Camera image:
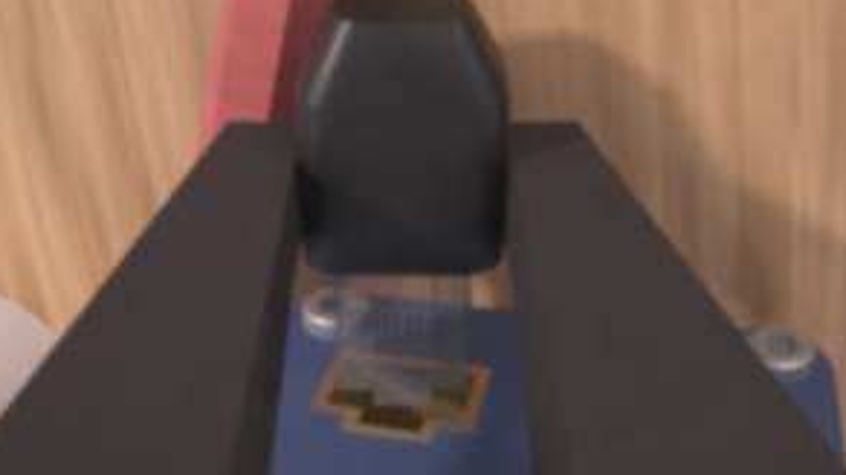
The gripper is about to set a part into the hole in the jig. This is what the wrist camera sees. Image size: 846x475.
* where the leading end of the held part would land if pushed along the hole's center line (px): (402, 379)
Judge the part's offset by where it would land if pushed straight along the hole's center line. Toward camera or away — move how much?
2 mm toward the camera.
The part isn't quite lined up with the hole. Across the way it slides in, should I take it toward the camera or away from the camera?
toward
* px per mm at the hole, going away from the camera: 6.6
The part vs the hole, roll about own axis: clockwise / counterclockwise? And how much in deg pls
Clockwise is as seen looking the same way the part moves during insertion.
counterclockwise, 13°
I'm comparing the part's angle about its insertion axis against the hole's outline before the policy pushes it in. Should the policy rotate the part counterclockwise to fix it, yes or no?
No.
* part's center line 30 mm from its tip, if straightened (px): (402, 79)
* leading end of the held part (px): (402, 370)
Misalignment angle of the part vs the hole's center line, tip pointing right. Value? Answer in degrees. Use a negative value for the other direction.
0
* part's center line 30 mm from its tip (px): (402, 79)
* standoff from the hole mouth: 1 mm
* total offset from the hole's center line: 2 mm
